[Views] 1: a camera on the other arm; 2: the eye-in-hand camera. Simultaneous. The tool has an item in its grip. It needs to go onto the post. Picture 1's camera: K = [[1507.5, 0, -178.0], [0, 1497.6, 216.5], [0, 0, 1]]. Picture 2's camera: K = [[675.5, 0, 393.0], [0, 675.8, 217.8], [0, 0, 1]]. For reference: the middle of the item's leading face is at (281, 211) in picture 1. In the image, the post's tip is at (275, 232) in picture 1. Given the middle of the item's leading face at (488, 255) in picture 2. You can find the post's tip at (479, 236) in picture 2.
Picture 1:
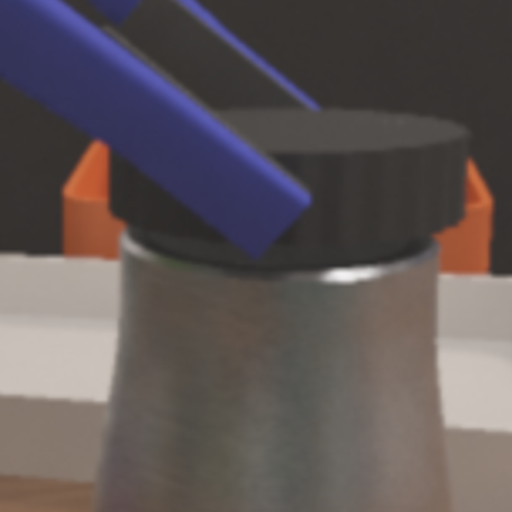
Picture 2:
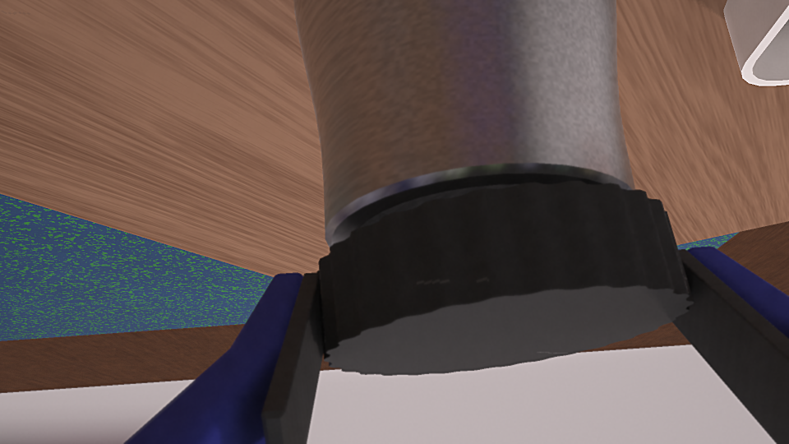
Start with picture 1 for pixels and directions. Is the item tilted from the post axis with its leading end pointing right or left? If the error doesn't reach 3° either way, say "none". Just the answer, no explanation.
none

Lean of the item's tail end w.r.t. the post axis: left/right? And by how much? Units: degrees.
0°

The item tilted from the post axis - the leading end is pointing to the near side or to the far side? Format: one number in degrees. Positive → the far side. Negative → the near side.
-3

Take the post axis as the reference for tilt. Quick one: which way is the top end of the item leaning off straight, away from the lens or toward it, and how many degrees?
Away from the lens, 3°

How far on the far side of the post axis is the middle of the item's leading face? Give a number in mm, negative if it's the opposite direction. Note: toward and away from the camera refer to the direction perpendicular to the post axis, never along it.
1.1

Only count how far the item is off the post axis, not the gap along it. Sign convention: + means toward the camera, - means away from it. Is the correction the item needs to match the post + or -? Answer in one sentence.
The correction is +.
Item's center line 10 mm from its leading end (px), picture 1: (282, 145)
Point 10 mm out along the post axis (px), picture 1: (277, 167)
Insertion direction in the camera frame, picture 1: [0.05, 0.97, 0.24]
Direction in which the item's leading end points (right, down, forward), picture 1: [0.04, 0.98, 0.18]
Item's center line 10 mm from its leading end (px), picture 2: (500, 322)
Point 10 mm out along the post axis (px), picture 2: (486, 302)
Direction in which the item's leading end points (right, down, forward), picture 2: [-0.12, -0.92, 0.37]
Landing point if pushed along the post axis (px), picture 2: (486, 236)
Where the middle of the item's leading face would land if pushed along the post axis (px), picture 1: (280, 230)

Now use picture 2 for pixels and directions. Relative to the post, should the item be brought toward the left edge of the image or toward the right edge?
It should be brought toward the left edge.
